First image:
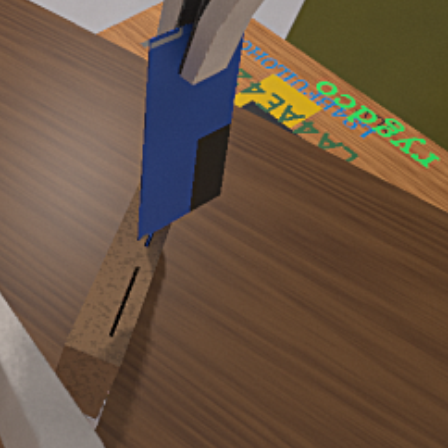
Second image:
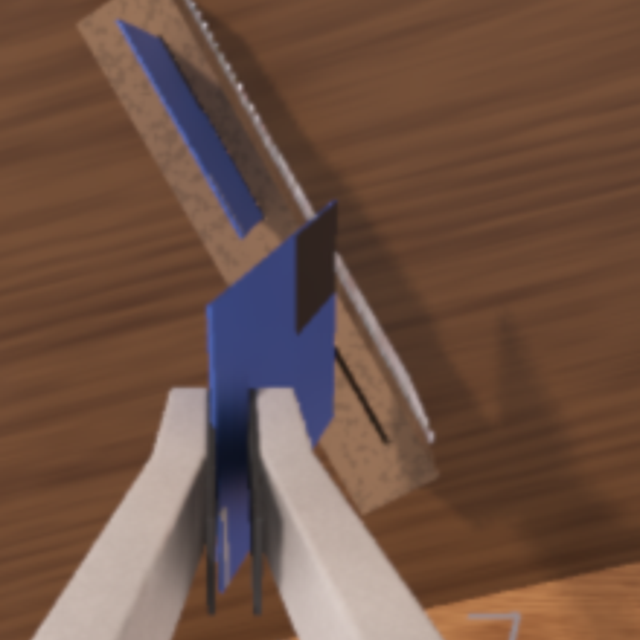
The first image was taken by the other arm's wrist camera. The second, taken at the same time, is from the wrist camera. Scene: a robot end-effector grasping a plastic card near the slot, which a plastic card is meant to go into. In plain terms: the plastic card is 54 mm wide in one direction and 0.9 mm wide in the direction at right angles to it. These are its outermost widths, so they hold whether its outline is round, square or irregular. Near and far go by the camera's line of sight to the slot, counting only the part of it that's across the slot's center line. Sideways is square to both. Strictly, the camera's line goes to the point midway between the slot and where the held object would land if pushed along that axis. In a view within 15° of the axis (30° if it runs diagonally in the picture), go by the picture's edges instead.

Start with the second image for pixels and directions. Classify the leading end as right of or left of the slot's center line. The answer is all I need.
left
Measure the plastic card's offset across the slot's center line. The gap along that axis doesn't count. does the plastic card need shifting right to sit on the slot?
yes
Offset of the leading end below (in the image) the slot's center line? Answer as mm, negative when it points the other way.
-22
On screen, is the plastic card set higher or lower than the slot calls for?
higher
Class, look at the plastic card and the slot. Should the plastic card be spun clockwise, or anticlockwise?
anticlockwise
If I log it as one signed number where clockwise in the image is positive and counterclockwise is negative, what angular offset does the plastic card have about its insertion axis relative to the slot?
30°
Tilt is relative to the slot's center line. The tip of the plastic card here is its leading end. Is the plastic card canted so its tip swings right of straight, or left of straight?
Right
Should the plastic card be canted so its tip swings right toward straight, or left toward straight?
Left
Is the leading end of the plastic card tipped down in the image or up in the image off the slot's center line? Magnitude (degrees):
up, 7 degrees
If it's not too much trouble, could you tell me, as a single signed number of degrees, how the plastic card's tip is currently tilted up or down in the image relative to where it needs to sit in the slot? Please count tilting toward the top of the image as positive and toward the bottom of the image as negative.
+7°
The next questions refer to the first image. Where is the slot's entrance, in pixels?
(125,299)
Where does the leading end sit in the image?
(180,217)
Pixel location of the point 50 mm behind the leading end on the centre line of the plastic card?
(191,111)
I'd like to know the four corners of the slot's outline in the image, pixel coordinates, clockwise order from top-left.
(136,266), (139,267), (113,336), (109,334)
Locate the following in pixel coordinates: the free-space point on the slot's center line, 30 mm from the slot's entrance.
(145,251)
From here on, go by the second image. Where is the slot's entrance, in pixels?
(342,364)
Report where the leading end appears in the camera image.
(333,313)
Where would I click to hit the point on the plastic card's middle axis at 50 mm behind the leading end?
(275,385)
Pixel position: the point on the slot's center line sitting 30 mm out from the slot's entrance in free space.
(341,389)
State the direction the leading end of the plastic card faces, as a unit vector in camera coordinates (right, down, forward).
[0.33, -0.42, 0.84]
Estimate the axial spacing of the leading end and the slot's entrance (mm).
40 mm
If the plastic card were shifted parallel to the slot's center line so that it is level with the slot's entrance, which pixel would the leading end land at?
(335,288)
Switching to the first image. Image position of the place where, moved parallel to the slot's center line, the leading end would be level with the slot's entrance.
(151,281)
